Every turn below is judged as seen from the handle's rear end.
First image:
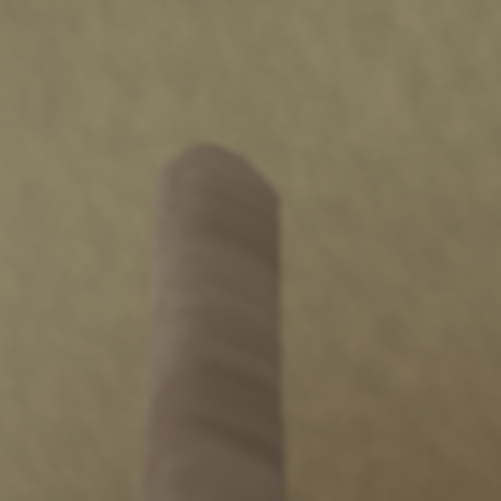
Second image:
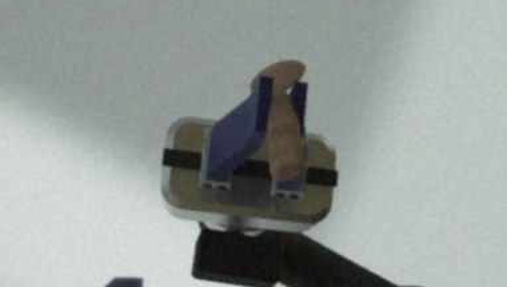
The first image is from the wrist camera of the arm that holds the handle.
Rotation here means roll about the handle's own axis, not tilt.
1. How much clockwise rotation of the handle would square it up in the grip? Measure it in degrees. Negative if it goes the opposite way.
-30

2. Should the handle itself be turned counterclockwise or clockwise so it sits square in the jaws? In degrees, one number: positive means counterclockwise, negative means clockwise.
30
